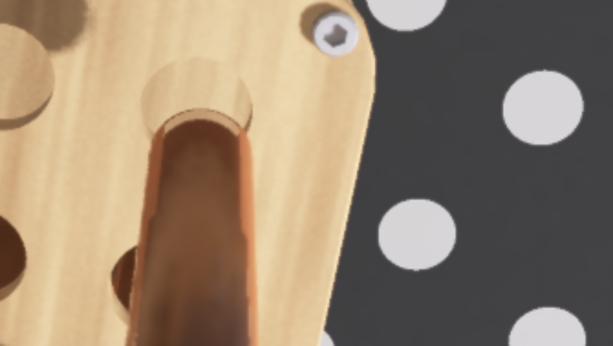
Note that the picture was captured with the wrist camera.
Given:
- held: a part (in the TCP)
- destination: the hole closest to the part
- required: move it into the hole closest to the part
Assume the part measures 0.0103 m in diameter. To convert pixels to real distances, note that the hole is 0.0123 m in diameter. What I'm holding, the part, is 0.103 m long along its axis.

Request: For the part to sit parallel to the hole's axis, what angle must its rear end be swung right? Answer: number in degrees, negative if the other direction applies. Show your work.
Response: Tip at (200, 153)
30 mm back along its center line: (194, 295)
If it were straight, that would be at (194, 295)
The difference has a component of 0.0 px left
At about 12.33 px/mm, that's 0.0 / 12.33 = 0.0 mm
Its rear end leans asin(0.0 / 30) = 0° that way
Answer: 0

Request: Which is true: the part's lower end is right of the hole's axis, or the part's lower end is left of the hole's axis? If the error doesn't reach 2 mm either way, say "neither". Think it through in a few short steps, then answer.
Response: Tip at (200, 153), hole at (195, 110)
Gap along the axis ≈ 14.5 mm
Pushed straight in, it lands at (203, 101)
Its miss has a component of 7.1 px right
Scale that way ≈ 9.32 px/mm
Offset = 7.1 / 9.32 = 0.8 mm
Answer: neither

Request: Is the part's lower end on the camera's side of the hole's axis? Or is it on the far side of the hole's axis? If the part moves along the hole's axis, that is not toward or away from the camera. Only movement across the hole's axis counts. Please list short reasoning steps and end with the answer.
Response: Tip at (200, 153), hole at (195, 110)
Gap along the axis ≈ 14.5 mm
Pushed straight in, it lands at (203, 101)
Its miss has a component of 9.8 px towards the camera
Scale that way ≈ 8.73 px/mm
Offset = 9.8 / 8.73 = 1.1 mm
Answer: Camera's side

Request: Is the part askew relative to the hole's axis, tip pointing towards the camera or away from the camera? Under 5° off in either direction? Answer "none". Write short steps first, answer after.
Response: Tip at (200, 153)
30 mm back along its center line: (194, 295)
If it were straight, that would be at (194, 295)
The difference has a component of 0.0 px away from the camera
At about 11.16 px/mm, that's 0.0 / 11.16 = 0.0 mm
Its rear end leans asin(0.0 / 30) = 0° that way
Answer: none
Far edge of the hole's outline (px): (193, 163)
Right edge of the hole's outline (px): (252, 113)
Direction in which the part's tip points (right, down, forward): [0.04, -0.28, 0.96]
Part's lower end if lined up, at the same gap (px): (192, 163)
